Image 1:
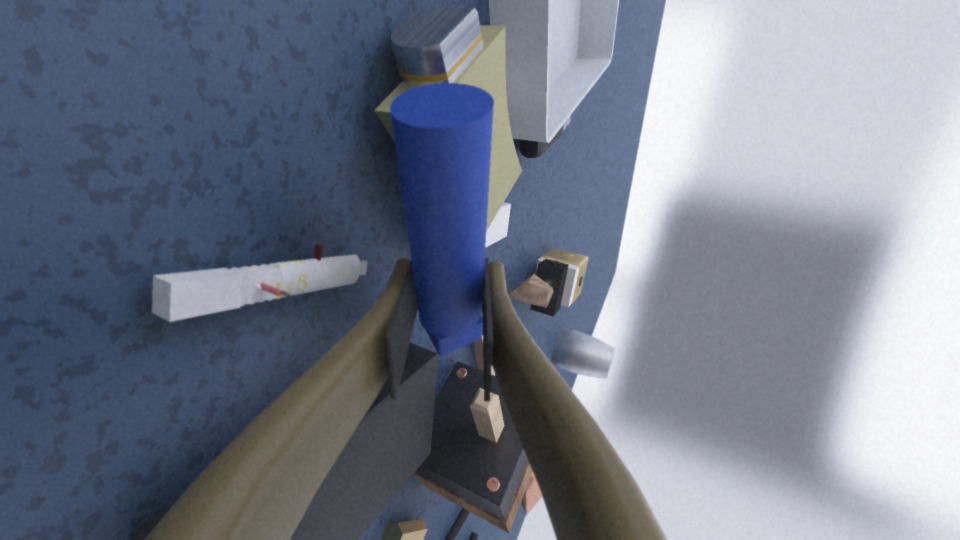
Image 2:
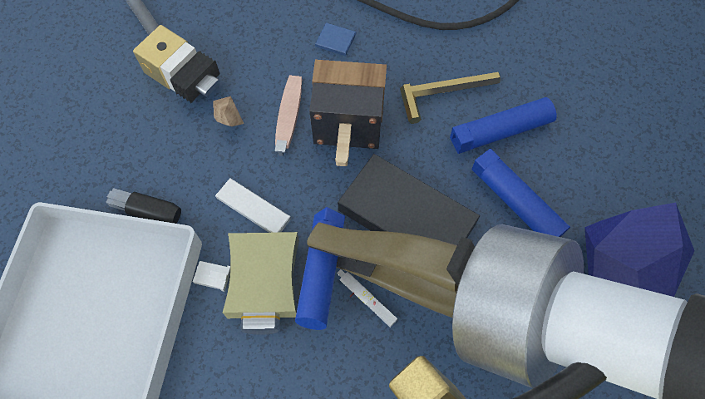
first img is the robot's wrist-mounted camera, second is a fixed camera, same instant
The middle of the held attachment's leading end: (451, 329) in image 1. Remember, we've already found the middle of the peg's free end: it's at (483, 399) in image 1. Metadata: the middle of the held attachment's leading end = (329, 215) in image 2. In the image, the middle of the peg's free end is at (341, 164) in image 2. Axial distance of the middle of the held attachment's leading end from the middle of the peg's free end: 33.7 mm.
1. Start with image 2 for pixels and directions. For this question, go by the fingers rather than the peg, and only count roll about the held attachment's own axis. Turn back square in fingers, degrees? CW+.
+28.4°

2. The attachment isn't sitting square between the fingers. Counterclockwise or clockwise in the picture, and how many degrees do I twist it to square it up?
Clockwise, 28.4°

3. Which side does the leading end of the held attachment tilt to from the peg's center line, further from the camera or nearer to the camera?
further

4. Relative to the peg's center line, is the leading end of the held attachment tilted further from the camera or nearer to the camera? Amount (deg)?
further, 8.5°

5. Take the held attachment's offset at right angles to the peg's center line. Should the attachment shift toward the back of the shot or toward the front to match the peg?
Toward the front

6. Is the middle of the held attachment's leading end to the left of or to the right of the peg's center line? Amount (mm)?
left, 4.0 mm

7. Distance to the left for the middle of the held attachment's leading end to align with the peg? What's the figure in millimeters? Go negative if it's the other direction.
-4.0

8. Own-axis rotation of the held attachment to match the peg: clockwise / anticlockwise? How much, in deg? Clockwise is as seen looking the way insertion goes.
anticlockwise, 35.7°

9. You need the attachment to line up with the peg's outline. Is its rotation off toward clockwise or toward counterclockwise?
It's off toward clockwise.

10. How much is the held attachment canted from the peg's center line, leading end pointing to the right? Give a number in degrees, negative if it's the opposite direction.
2.9

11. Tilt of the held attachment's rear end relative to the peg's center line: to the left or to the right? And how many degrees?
left, 2.9°
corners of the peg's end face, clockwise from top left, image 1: (480, 390), (493, 395), (487, 408), (474, 402)
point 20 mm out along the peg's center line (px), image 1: (476, 372)
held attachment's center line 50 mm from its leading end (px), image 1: (446, 212)
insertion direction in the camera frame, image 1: [0.14, 0.68, 0.72]
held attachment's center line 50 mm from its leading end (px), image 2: (317, 283)
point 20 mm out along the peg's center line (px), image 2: (338, 191)
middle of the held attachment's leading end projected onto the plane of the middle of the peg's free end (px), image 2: (334, 170)
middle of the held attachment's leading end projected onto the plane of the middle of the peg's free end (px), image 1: (466, 379)
